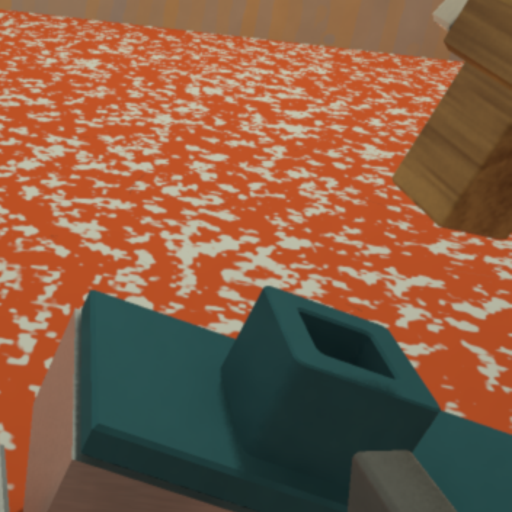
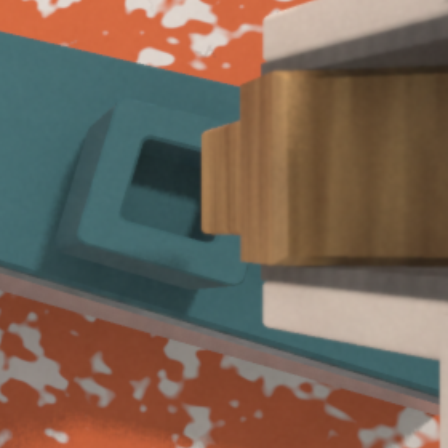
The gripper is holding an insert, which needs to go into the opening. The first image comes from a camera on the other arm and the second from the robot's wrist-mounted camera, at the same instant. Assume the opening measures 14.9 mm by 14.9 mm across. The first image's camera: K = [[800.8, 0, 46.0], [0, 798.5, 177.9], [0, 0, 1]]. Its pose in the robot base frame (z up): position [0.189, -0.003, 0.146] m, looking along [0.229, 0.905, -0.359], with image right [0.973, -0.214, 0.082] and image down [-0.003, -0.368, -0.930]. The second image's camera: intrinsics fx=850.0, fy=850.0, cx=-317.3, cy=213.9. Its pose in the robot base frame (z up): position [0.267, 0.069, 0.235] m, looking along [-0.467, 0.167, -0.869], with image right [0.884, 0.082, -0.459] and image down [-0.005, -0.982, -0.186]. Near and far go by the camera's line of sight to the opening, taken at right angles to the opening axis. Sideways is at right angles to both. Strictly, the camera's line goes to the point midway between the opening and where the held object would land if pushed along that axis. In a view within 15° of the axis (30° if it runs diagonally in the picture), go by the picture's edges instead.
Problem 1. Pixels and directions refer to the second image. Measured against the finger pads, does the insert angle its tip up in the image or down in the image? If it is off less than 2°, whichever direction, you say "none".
none

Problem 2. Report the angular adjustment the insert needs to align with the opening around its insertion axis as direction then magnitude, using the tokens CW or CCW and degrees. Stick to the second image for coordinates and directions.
CW 17

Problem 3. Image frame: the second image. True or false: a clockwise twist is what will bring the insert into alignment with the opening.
True

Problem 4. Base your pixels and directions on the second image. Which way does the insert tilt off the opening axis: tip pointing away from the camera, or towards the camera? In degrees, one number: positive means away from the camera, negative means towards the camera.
4

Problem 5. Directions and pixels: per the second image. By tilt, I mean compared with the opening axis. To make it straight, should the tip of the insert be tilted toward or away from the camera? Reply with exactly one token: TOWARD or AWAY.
TOWARD

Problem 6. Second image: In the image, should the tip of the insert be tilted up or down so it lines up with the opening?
down

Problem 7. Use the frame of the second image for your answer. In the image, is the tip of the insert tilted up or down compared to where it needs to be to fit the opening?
up

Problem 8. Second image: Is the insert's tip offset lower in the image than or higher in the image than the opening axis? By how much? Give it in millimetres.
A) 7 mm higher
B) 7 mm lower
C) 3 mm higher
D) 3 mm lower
D

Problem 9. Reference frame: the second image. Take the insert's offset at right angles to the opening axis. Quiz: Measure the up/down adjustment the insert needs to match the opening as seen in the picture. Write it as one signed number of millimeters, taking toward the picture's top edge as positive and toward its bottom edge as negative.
+3 mm
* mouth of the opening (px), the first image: (346, 342)
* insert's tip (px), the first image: (445, 210)
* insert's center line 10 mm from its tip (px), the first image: (480, 159)
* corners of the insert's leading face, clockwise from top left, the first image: (393, 182), (451, 196), (500, 240), (439, 226)
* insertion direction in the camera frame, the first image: [-0.34, 0.87, 0.35]
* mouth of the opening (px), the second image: (179, 189)
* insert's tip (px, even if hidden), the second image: (258, 182)
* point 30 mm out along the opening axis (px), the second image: (255, 158)
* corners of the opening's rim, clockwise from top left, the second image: (145, 136), (238, 160), (214, 244), (121, 218)
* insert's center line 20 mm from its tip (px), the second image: (327, 173)
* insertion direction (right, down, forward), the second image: [0.22, 0.11, 0.97]
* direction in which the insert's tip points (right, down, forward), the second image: [0.26, 0.01, 0.97]
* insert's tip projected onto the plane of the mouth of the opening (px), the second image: (183, 208)
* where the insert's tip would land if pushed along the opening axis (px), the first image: (359, 353)

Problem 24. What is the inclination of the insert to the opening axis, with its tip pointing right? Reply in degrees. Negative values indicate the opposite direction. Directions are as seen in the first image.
-3

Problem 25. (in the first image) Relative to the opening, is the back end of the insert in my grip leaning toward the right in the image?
Yes

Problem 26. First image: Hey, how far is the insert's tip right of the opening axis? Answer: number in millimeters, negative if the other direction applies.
3

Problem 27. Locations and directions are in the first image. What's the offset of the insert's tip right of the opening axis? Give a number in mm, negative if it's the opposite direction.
3
